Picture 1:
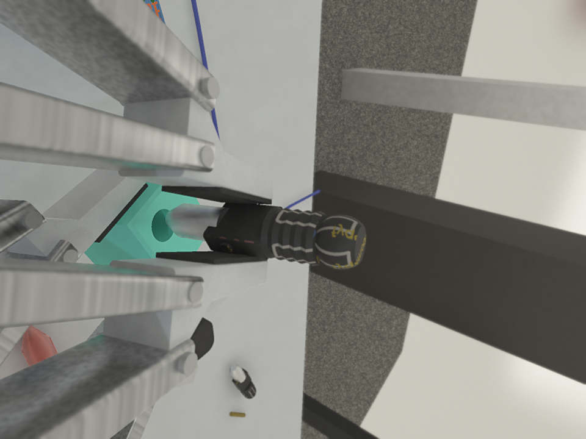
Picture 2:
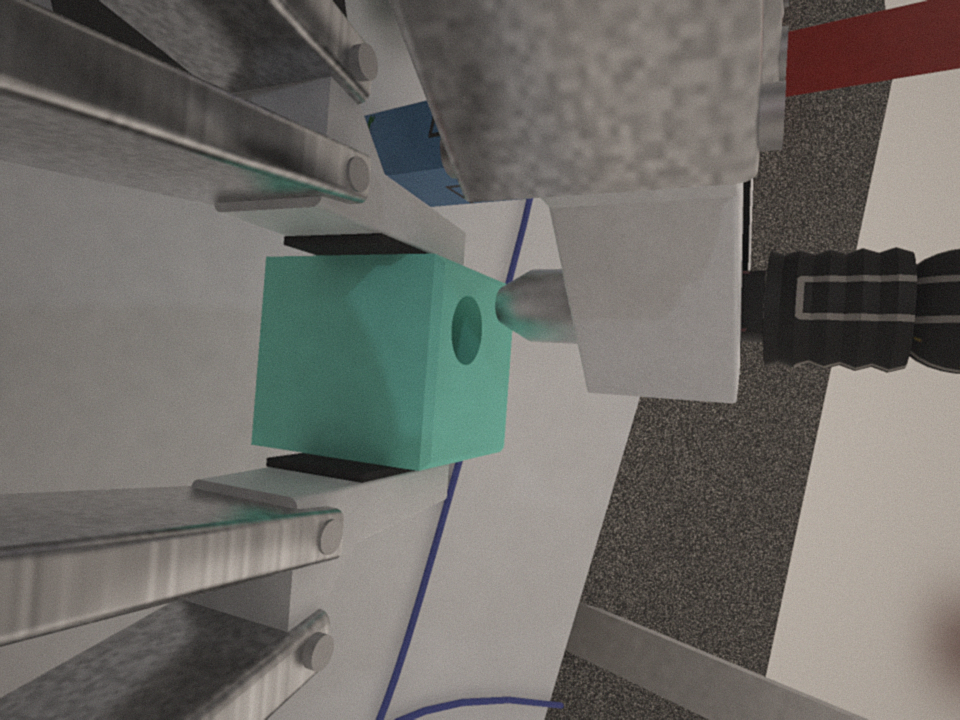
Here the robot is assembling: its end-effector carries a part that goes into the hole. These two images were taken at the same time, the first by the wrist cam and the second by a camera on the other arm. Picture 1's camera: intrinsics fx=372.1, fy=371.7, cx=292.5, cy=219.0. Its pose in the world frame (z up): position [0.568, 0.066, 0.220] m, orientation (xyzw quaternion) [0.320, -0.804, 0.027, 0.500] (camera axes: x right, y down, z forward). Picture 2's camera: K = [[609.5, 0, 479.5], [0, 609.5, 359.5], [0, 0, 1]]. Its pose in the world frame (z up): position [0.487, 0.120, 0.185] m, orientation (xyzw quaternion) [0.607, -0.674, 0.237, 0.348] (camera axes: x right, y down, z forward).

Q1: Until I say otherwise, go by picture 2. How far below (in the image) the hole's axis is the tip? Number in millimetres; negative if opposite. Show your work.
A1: Tip at (503, 305), hole at (467, 330)
Gap along the axis ≈ 6.8 mm
Pushed straight in, it lands at (468, 304)
Its miss has a component of 25.9 px toward the top of the picture
Scale that way ≈ 5.73 px/mm
Offset = 25.9 / 5.73 = 4.5 mm
=> -4.5
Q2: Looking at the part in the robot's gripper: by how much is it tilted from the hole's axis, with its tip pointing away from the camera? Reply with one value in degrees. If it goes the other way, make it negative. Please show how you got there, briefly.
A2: Tip at (503, 305)
50 mm back along its center line: (846, 309)
If it were straight, that would be at (844, 312)
The difference has a component of 3.5 px nearer to the camera
At about 0.92 px/mm, that's 3.5 / 0.92 = 3.8 mm
Its tail end leans asin(3.8 / 50) = 4° that way, so its tip points further from the camera
=> 4
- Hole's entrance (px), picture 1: (163, 225)
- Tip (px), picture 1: (172, 218)
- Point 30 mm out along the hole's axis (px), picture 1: (234, 230)
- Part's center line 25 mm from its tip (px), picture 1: (231, 226)
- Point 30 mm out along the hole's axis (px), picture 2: (641, 337)
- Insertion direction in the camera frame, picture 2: [-0.91, -0.06, 0.42]
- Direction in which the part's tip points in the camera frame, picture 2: [-0.87, -0.06, 0.49]
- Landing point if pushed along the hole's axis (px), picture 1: (157, 217)
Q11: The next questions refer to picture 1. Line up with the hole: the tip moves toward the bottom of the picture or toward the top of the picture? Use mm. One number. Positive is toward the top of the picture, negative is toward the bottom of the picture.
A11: -2.6
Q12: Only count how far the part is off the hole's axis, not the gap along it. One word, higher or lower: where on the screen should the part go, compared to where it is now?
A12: lower
